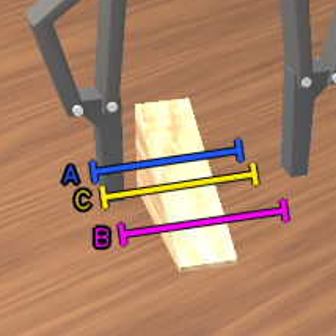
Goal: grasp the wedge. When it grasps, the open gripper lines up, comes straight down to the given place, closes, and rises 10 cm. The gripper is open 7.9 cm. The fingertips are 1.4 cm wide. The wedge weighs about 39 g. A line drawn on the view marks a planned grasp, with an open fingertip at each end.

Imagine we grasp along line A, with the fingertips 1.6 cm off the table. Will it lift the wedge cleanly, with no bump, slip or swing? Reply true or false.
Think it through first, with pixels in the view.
Open fingertips: [93, 172] and [239, 150]
Way in: clear.
The fingers overlap it by 3.2 cm from their tips.
Width at the pads: 2.8 cm
Once gripped, the pads press on it head-on.
Weight: about 39 g
Center of mass: [177, 183], 2.8 cm horizontally from the middle of where it's gripped
The pads can hold that.
Answer: true
